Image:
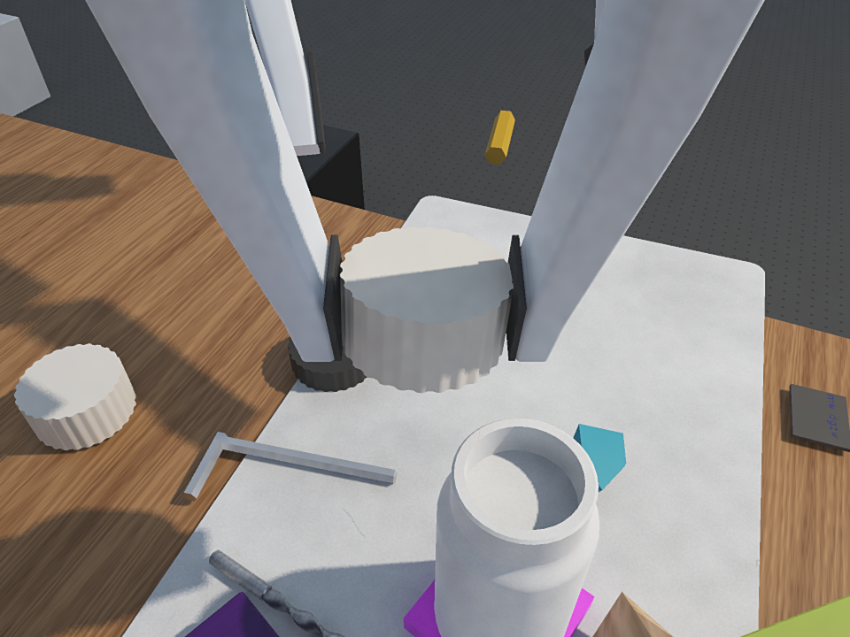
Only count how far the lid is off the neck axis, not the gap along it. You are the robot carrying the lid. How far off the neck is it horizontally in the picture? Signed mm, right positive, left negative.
-30.3 mm

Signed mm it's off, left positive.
30.3 mm

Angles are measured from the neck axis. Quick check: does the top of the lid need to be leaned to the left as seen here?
Yes.

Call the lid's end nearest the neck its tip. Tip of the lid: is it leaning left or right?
Left.

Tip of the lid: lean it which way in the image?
Right

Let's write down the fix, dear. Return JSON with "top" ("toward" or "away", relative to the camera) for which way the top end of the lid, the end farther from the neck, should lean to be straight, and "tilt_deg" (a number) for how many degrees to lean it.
{"top": "toward", "tilt_deg": 7}

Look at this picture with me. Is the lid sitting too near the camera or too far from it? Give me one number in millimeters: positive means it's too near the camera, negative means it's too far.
-25.5 mm
